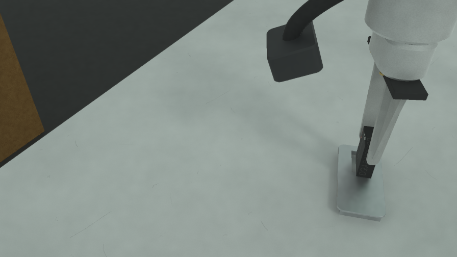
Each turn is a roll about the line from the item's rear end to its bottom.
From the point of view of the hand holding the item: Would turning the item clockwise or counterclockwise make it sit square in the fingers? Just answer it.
Counterclockwise

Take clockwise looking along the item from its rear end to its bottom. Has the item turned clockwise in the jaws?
Yes

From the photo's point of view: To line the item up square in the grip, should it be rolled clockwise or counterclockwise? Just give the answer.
Counterclockwise
